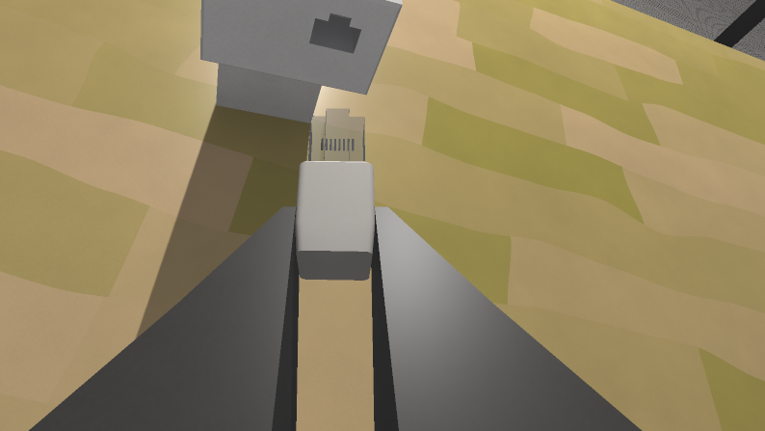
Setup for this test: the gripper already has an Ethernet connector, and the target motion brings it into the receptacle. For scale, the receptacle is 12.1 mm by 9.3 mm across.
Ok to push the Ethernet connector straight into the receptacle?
Not yet. Turn the Ethernet connector 15° clockwise, as seen from its rear end. Shift the Ethernet connector 1 mm nearer to the camera. Then slide it straight in.
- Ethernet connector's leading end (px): [337, 126]
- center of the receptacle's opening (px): [335, 36]
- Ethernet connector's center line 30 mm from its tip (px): [334, 241]
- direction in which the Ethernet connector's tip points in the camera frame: [0.02, -0.88, 0.48]
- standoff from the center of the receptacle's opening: 32 mm
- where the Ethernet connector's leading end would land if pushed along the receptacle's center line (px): [335, 39]
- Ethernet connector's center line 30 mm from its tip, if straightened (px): [340, 239]
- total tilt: 2°
